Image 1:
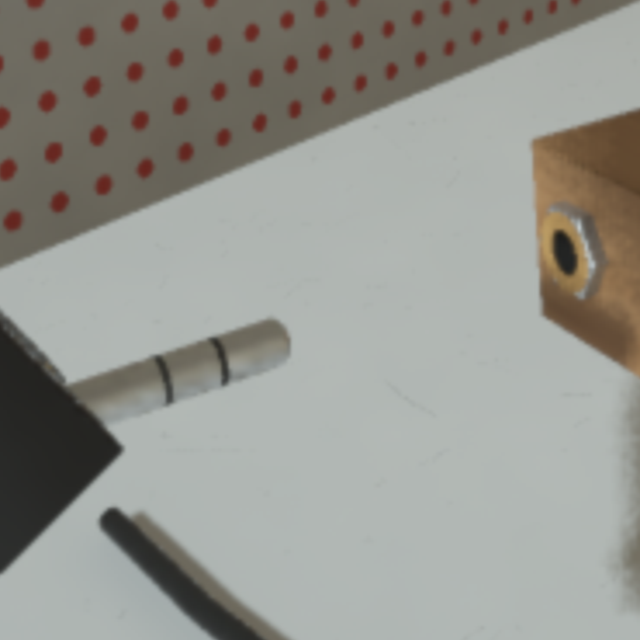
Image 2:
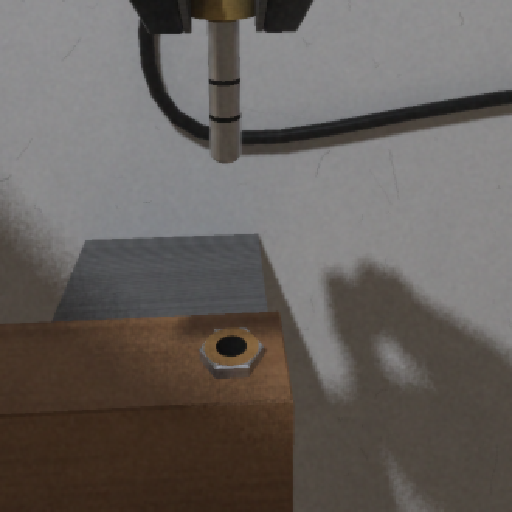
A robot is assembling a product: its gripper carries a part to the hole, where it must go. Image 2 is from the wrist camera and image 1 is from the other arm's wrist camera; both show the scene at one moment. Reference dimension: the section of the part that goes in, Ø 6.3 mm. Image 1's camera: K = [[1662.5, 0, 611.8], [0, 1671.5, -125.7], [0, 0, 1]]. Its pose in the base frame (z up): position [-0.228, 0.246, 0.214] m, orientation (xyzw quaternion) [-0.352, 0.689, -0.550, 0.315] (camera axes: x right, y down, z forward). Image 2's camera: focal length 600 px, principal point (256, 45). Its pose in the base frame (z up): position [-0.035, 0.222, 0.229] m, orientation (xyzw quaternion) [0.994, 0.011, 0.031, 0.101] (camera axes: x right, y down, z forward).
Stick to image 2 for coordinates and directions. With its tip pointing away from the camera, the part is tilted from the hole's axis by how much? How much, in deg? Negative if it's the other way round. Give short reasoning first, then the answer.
If it were straight, the part would be seen about 68° from end-on
It's seen about 68° from end-on
Its back end leans 68 - 68 = 0°
Answer: 0
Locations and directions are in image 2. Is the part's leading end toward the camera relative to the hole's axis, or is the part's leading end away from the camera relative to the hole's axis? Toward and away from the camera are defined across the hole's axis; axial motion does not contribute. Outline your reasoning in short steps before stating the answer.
Image 2: tip at (226, 159), hole at (231, 346)
Image 1: tip at (284, 339), hole at (564, 252)
Let g be the gap along the axis, d the offset away from image 2's camera, and s the offset to the right in image 2
s ≈ -0.4 mm
In image 2 it looks 34.5 mm out along the axis: 0.79 g + 0.62 d = 34.5
In image 1 it looks -1.0 mm across the axis (down is positive): 0.88 d - 0.47 s = -1.0
Solving: g = 44.7 mm, d = -1.3 mm
Answer: toward
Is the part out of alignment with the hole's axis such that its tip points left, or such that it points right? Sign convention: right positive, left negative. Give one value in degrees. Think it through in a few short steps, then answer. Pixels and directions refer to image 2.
Tip at (226, 159)
30 mm back along its center line: (223, 15)
If it were straight, that would be at (223, 15)
The difference has a component of 0.0 px right
At about 5.12 px/mm, that's 0.0 / 5.12 = 0.0 mm
Its back end leans asin(0.0 / 30) = 0° that way
Answer: 0
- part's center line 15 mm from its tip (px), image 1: (174, 376)
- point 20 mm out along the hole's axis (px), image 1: (447, 292)
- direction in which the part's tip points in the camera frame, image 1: [0.81, -0.15, 0.57]
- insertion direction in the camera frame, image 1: [0.81, -0.15, 0.57]
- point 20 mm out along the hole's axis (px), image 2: (229, 265)
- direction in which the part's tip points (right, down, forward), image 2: [0.01, 0.98, 0.20]
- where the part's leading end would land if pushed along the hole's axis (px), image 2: (229, 350)
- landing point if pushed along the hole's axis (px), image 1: (565, 244)
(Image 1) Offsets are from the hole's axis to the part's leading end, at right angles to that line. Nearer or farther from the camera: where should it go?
farther
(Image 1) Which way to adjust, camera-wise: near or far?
Far.
